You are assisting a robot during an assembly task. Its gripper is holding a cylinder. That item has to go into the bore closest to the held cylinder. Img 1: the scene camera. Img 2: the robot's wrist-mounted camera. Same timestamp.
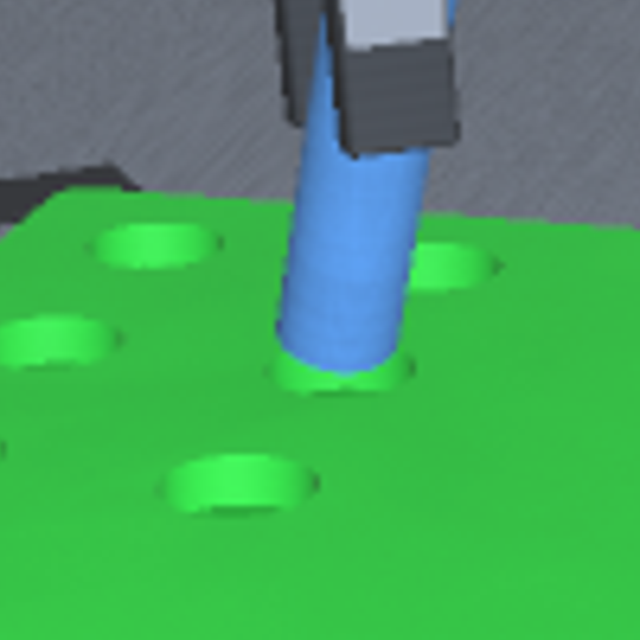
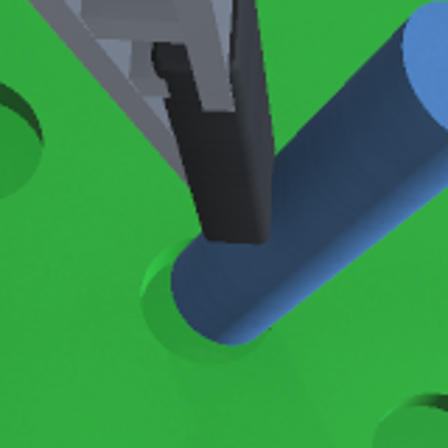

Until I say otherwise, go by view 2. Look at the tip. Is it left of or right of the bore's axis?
Right
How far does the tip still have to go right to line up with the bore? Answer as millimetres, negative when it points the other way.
-1.5
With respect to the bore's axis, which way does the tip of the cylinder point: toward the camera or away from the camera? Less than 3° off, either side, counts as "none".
Toward
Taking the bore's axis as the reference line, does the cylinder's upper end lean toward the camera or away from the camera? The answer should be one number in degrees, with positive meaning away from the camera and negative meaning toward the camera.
+7
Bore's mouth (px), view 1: (341, 368)
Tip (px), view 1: (337, 333)
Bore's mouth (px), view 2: (208, 300)
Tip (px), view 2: (221, 292)
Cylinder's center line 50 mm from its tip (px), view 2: (431, 103)
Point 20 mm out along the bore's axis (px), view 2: (221, 240)
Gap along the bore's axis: 5.2 mm
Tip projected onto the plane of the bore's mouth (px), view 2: (218, 306)
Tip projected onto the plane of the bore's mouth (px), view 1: (338, 373)
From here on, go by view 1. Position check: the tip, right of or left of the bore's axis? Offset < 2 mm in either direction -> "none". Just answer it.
none
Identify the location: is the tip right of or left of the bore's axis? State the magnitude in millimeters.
Left, 0.4 mm
